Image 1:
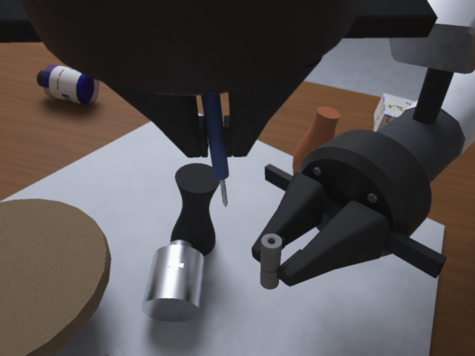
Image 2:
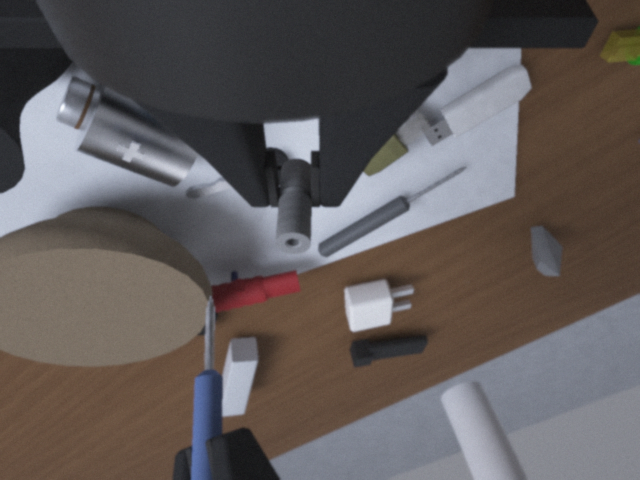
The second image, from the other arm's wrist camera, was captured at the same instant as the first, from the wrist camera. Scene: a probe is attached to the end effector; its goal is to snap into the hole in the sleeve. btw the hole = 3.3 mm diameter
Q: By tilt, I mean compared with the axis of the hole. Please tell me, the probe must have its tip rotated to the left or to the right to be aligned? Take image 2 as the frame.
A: To the right.

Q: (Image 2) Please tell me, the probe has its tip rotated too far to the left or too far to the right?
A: Too far to the left.

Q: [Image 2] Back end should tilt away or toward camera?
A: toward

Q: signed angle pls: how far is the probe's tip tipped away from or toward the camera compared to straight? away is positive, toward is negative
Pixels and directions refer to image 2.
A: -7.8°

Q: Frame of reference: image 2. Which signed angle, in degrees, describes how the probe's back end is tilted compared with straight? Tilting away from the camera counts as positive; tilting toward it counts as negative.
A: +7.8°

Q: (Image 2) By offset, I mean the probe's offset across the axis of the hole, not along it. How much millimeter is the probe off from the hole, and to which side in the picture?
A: 19.6 mm to the left

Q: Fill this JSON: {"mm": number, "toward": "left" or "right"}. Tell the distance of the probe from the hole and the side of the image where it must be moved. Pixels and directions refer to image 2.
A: {"mm": 19.6, "toward": "right"}

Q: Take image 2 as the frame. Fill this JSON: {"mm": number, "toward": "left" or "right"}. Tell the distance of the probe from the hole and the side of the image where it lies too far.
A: {"mm": 19.6, "toward": "left"}

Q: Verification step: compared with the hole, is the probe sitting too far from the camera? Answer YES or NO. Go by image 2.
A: YES

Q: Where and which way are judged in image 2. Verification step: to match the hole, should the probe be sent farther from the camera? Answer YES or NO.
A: NO

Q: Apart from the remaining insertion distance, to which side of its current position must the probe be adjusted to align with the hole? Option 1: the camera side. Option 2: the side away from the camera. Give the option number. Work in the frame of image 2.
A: 1
